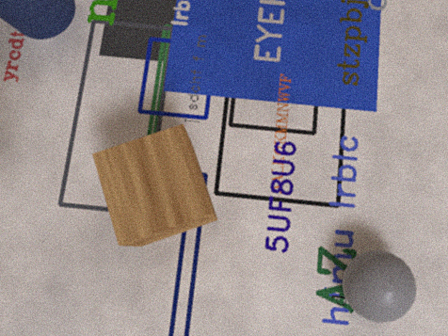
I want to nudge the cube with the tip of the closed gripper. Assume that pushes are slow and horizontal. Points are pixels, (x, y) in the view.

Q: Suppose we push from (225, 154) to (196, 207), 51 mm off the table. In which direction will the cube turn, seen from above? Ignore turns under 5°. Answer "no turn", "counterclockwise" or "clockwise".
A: clockwise

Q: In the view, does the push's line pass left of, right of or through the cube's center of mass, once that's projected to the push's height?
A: Right of it

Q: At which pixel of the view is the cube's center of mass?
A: (160, 189)

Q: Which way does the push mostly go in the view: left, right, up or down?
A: down
